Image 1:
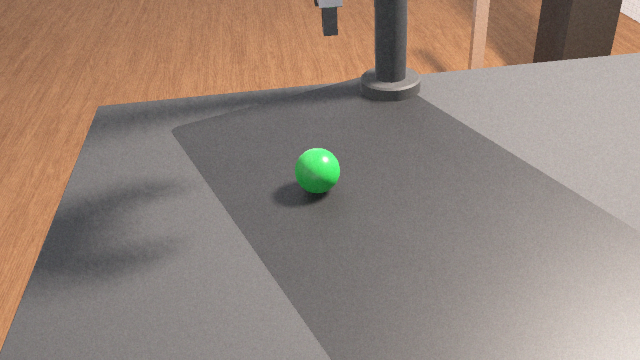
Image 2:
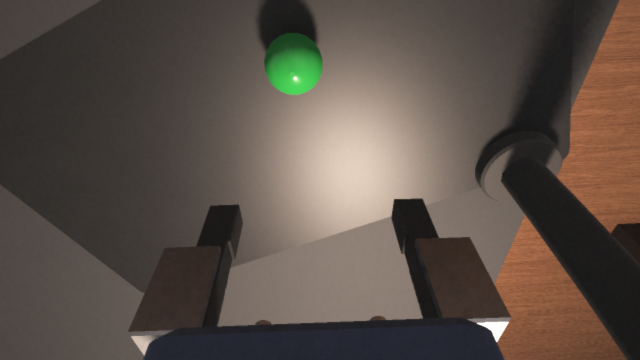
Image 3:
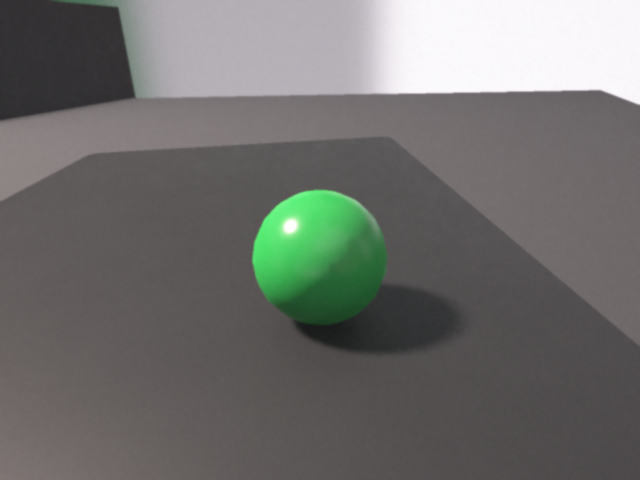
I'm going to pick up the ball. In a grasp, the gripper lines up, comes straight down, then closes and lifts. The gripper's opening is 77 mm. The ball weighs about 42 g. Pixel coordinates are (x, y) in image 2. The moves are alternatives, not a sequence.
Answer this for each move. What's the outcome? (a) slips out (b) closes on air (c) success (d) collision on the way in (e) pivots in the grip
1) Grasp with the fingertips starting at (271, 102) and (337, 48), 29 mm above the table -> c
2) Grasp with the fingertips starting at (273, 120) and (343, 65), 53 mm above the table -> b
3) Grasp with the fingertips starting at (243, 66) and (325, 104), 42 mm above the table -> a
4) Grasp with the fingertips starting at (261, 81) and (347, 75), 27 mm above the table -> c
